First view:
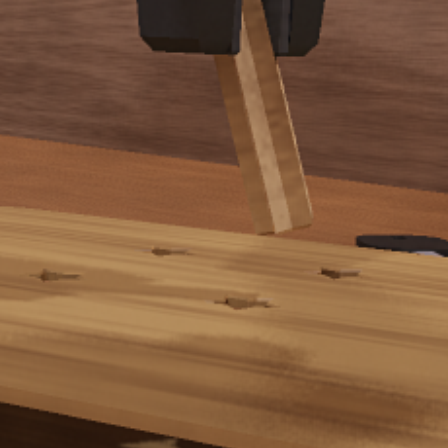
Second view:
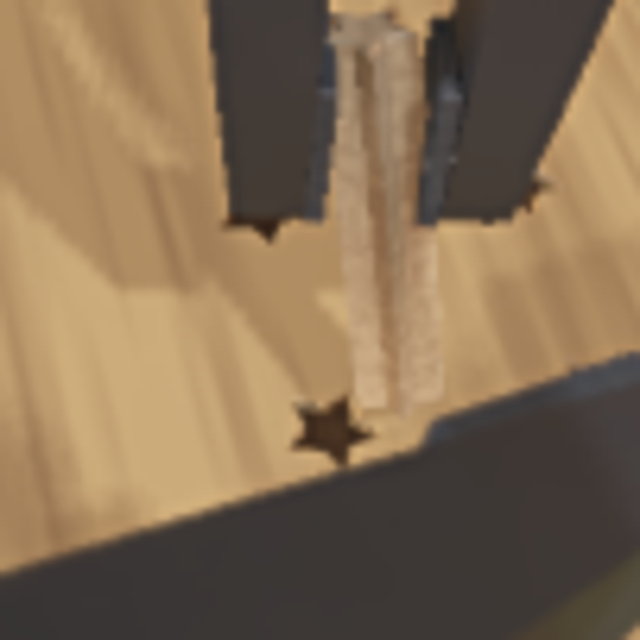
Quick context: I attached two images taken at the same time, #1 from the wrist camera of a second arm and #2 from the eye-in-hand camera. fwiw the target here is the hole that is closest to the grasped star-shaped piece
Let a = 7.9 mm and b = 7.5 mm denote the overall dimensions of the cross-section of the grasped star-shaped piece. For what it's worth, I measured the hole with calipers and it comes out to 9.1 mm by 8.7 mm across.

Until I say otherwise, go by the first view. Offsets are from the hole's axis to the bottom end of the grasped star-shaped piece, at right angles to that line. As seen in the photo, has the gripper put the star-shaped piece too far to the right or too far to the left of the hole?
It has put it too far to the right.
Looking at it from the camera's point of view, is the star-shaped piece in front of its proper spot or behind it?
behind
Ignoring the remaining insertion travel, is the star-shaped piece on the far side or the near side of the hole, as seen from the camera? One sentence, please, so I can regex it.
It is on the far side.
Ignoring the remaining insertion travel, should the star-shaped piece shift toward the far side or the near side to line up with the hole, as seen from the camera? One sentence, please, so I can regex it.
It should shift toward the near side.
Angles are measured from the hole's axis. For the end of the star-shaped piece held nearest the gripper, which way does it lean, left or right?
left
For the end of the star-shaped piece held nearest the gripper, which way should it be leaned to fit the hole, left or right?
right
